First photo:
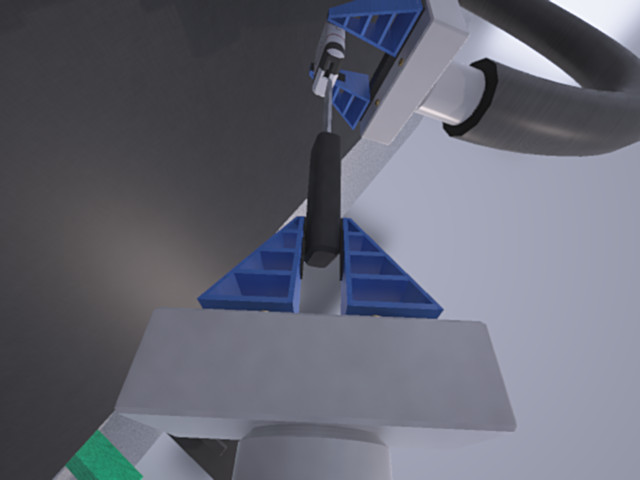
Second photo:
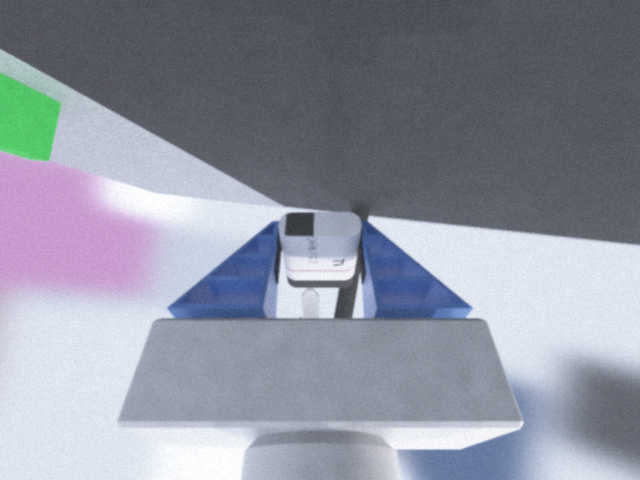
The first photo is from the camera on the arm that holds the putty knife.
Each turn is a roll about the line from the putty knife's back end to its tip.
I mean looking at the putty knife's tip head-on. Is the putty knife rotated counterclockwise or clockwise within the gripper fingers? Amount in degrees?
counterclockwise, 17°

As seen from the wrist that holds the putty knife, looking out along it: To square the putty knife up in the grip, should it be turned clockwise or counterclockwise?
counterclockwise

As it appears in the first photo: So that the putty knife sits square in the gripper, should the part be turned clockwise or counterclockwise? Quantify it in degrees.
counterclockwise, 17°

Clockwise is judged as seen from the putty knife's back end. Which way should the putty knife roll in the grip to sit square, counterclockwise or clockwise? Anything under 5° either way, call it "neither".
counterclockwise
